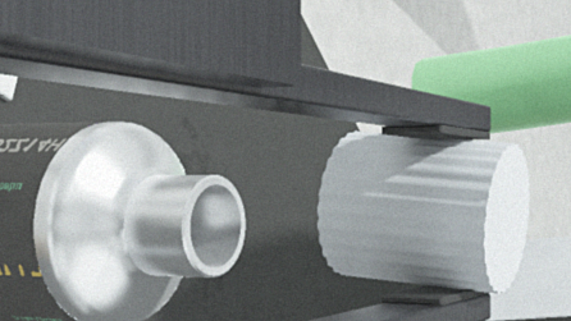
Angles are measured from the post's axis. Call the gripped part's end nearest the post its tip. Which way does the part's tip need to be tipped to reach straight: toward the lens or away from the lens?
Away from the lens, by 2.1°.

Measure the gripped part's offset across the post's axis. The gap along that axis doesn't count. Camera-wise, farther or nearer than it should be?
Nearer

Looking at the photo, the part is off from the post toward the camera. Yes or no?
Yes

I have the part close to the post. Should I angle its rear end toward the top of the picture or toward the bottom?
Top

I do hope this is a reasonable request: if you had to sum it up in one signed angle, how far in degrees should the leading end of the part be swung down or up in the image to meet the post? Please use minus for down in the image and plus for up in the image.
-4.7°

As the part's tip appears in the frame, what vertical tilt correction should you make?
Tip tilted down

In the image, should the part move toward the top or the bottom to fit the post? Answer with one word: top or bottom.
bottom

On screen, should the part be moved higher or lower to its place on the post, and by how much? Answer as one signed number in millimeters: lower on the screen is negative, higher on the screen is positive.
-5.1 mm
